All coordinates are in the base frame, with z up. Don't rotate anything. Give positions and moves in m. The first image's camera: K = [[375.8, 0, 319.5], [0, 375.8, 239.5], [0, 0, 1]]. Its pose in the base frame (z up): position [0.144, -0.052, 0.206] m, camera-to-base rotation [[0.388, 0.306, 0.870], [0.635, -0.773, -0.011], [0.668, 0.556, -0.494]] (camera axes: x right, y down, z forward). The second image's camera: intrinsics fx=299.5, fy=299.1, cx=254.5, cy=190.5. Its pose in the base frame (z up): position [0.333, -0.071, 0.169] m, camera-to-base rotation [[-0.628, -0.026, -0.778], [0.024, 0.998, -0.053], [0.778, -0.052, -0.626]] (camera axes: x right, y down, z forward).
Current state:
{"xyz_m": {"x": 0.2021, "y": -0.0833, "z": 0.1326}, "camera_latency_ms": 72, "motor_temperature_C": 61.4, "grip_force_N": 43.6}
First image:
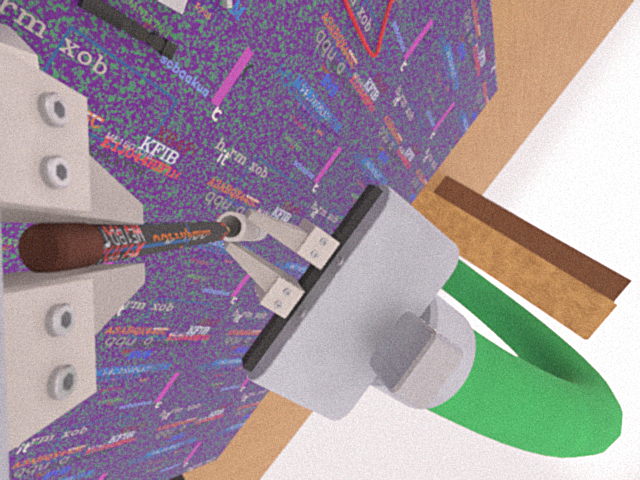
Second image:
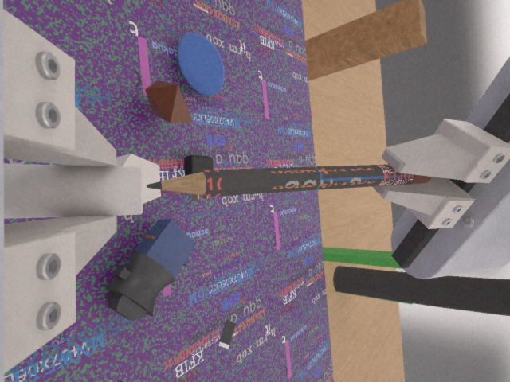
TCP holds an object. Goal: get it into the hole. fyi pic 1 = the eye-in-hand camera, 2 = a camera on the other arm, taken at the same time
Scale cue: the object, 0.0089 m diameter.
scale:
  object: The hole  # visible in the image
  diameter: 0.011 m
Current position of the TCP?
{"x": 0.2021, "y": -0.0833, "z": 0.1326}
